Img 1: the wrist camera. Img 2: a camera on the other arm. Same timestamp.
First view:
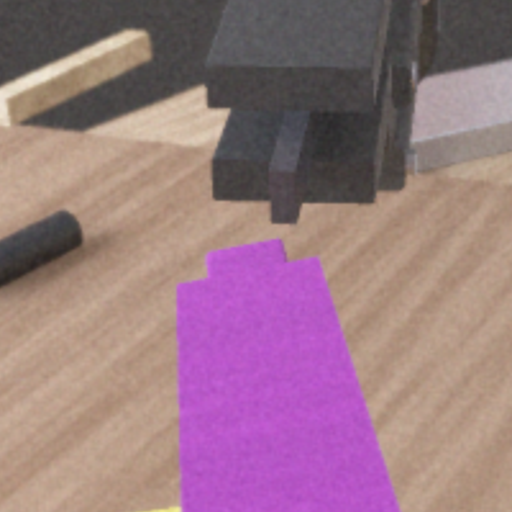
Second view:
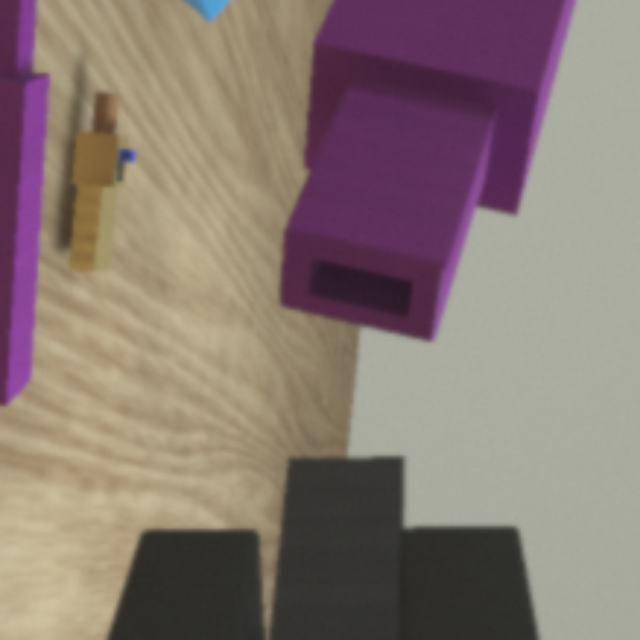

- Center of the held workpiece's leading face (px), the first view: (254, 298)
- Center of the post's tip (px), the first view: (282, 198)
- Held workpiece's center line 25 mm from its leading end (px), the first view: (268, 382)
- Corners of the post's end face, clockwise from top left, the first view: (268, 170), (294, 171), (297, 224), (270, 224)
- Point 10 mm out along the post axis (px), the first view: (272, 237)
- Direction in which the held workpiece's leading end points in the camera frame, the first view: [-0.15, -0.22, 0.96]
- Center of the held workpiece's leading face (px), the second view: (359, 288)
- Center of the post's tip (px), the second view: (347, 478)
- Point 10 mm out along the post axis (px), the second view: (352, 388)
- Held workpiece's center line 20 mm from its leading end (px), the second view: (417, 129)
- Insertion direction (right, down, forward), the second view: [0.00, 0.41, -0.91]
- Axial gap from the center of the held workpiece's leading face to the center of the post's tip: 23.7 mm
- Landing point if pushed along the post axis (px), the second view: (348, 480)
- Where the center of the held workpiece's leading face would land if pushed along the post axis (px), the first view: (281, 197)

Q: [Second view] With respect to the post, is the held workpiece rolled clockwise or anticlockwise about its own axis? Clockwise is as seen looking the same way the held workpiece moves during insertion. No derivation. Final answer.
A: Anticlockwise

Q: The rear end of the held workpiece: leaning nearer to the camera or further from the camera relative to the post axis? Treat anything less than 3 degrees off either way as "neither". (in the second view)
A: Nearer

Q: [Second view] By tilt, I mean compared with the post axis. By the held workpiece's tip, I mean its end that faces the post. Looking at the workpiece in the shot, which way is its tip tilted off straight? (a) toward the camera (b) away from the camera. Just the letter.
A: b

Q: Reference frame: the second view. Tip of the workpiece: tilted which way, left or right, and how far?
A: 12° to the left

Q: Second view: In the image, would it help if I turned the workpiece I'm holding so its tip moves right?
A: Yes
